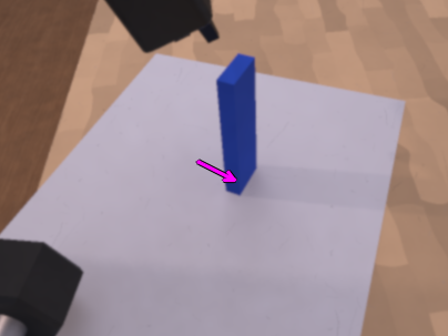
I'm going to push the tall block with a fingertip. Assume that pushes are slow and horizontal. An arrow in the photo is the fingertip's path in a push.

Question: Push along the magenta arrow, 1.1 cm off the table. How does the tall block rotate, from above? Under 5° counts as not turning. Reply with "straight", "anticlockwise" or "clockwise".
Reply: anticlockwise
